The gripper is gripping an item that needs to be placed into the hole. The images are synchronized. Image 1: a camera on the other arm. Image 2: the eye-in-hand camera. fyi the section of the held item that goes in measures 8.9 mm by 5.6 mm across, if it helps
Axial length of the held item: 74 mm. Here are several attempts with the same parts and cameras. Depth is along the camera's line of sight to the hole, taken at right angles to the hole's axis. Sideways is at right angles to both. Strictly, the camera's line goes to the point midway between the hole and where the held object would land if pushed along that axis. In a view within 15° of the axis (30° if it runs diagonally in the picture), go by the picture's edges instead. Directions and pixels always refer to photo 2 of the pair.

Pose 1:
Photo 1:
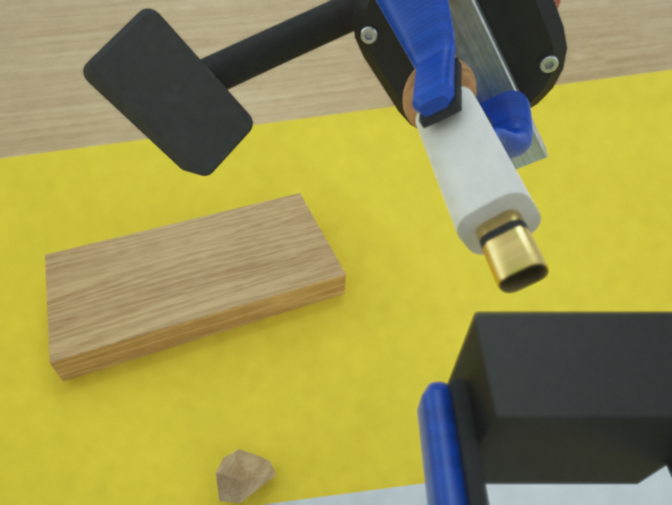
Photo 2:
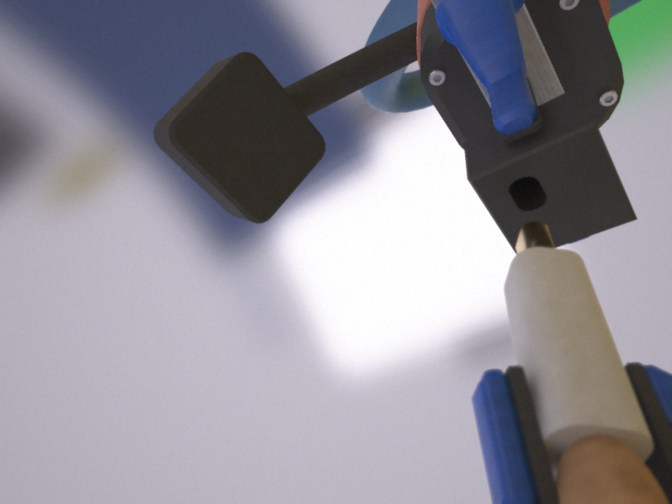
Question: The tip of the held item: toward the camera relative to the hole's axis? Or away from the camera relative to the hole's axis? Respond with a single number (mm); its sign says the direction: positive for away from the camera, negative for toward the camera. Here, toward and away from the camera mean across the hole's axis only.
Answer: 2

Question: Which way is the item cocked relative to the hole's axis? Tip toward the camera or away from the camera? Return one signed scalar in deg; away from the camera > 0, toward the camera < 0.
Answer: 6

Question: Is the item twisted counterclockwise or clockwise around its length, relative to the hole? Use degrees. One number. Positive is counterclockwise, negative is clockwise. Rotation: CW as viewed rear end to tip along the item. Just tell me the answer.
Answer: -36
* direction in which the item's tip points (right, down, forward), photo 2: [0.14, -0.62, 0.77]

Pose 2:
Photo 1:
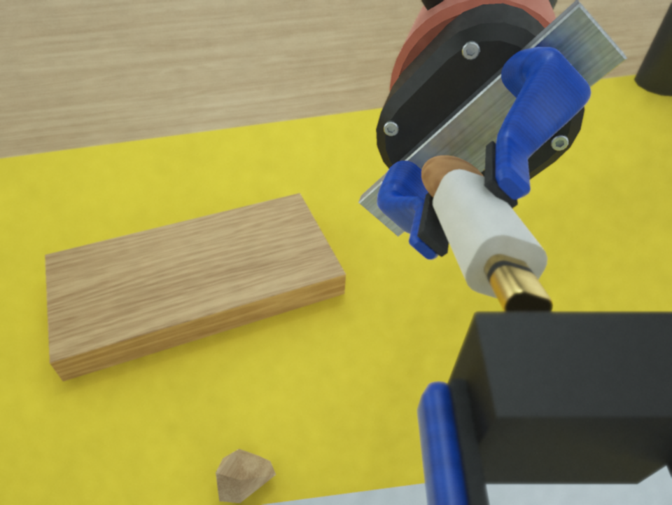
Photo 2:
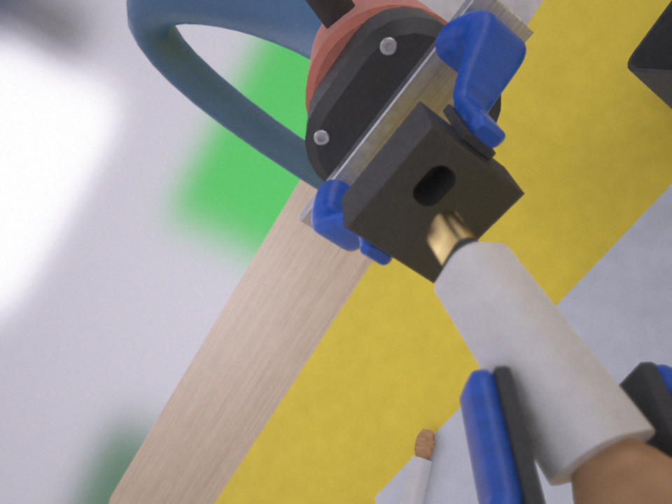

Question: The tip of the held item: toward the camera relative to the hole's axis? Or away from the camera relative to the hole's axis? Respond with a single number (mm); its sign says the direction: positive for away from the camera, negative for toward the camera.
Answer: 5

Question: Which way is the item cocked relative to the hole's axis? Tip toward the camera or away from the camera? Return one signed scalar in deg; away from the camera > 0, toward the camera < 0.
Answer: -19

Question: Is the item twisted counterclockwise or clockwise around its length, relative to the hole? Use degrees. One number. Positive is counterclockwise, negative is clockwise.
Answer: 19
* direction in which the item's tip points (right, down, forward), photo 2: [-0.30, -0.68, 0.67]
